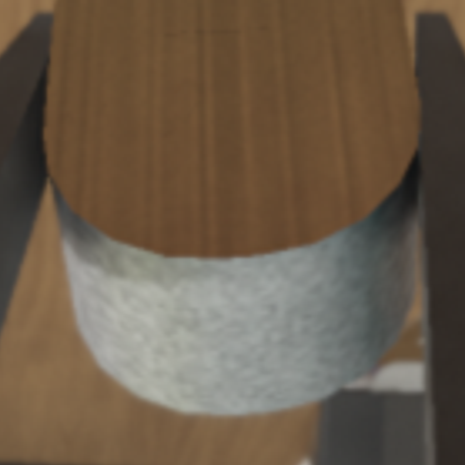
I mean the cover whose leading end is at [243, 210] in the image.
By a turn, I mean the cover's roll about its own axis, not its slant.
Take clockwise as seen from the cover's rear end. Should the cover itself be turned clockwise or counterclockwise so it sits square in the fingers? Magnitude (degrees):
clockwise, 6°
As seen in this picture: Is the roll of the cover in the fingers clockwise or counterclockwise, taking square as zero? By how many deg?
counterclockwise, 6°
